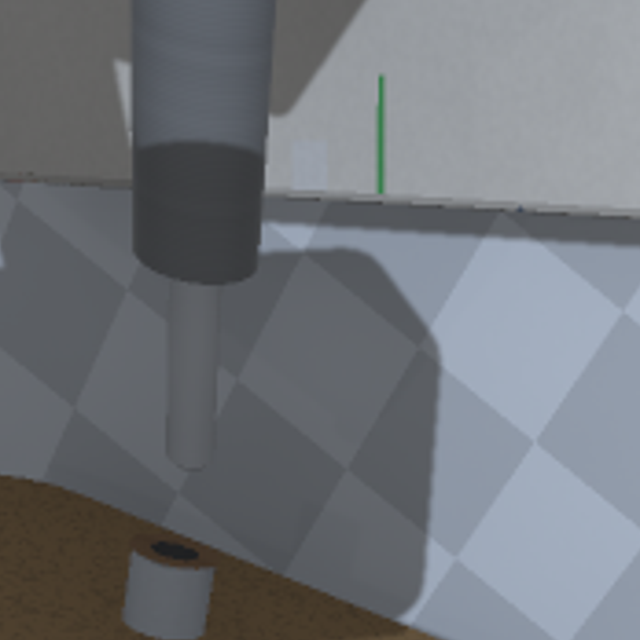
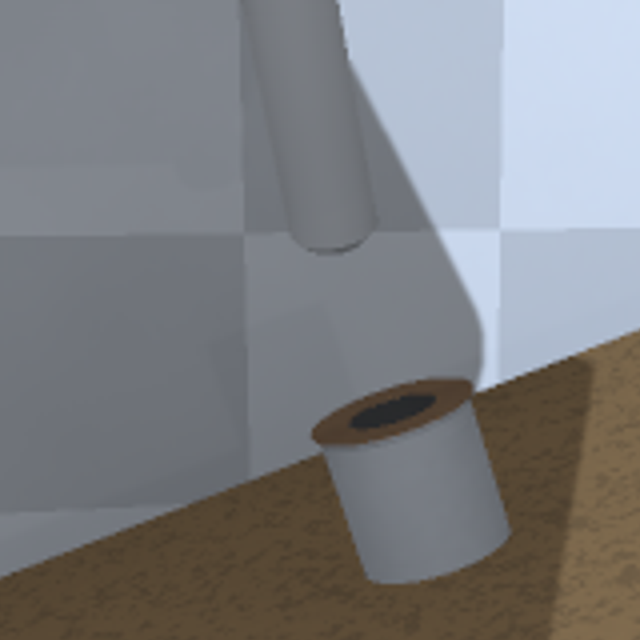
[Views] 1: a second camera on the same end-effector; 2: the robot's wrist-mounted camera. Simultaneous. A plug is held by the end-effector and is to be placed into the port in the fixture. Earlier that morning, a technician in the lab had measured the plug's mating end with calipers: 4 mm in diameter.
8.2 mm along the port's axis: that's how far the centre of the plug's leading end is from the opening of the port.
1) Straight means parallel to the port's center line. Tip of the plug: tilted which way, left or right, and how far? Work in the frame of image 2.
6° to the left
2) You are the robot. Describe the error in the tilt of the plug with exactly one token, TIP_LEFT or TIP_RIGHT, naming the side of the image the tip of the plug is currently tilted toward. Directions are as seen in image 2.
TIP_LEFT
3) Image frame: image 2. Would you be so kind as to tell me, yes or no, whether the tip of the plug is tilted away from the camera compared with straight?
Yes
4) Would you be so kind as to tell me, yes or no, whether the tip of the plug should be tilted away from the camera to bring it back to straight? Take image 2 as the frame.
No
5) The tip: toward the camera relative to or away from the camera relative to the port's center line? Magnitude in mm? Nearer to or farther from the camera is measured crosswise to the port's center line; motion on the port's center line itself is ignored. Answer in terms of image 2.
0 mm
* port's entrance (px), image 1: (175, 551)
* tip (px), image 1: (189, 461)
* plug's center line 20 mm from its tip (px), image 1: (197, 228)
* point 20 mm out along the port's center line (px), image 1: (211, 320)
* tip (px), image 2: (335, 238)
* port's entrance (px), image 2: (392, 411)
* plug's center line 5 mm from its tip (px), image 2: (315, 134)
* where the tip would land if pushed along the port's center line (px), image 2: (392, 411)
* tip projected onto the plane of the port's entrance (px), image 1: (175, 551)
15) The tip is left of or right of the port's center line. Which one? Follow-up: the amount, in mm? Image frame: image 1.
0 mm
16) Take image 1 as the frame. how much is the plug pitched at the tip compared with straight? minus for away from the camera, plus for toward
-17°
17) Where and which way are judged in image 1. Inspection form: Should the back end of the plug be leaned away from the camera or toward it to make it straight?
The back end should be leaned 17° away from the camera.
